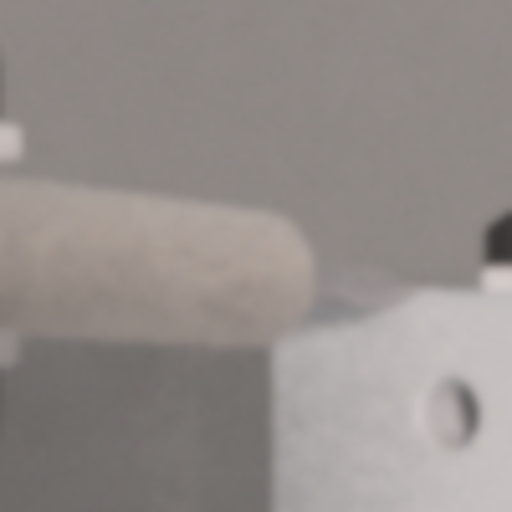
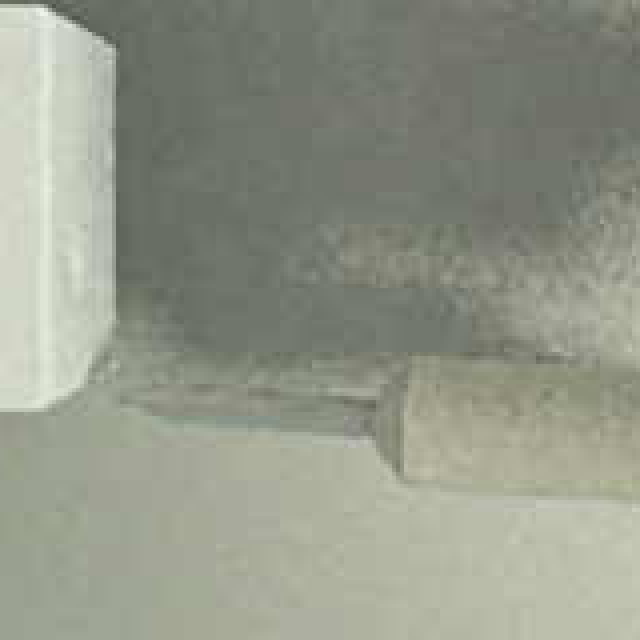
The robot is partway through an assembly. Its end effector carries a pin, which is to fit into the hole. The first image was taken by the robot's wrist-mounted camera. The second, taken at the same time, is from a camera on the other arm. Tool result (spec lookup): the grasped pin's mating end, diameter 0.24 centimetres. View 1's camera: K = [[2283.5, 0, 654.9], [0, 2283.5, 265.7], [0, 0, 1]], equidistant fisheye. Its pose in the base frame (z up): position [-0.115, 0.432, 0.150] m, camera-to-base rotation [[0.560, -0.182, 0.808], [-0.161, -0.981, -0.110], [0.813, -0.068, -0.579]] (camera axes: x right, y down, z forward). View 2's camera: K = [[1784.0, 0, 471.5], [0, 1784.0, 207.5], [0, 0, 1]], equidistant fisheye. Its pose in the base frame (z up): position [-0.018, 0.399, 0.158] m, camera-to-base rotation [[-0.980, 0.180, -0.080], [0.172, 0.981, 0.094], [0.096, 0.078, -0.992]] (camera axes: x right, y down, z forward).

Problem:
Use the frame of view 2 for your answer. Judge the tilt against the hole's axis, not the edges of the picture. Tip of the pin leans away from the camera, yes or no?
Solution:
Yes
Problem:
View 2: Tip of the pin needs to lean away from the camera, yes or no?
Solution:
No
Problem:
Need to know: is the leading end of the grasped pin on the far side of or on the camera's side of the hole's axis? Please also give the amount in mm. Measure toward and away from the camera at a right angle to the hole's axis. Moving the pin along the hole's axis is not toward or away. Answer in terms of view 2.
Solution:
1.5 mm to the far side
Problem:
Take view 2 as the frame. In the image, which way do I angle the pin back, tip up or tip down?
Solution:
Tip down
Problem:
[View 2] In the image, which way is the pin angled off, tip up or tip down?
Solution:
Tip up
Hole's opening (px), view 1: (447, 414)
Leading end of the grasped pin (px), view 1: (415, 293)
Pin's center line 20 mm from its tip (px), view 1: (242, 277)
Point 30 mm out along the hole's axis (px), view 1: (126, 442)
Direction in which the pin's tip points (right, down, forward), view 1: [0.41, 0.06, 0.91]
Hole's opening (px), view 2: (72, 266)
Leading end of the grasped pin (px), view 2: (114, 397)
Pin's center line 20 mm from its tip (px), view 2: (439, 423)
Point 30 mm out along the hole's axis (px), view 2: (569, 266)
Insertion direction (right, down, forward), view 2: [-1.00, 0.00, -0.03]
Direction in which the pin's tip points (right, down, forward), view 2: [-0.99, -0.06, 0.10]
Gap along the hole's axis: 2.3 mm
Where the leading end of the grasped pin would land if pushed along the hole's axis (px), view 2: (76, 397)
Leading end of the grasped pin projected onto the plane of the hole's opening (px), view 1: (436, 292)
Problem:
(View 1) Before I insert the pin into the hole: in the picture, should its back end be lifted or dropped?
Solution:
Dropped
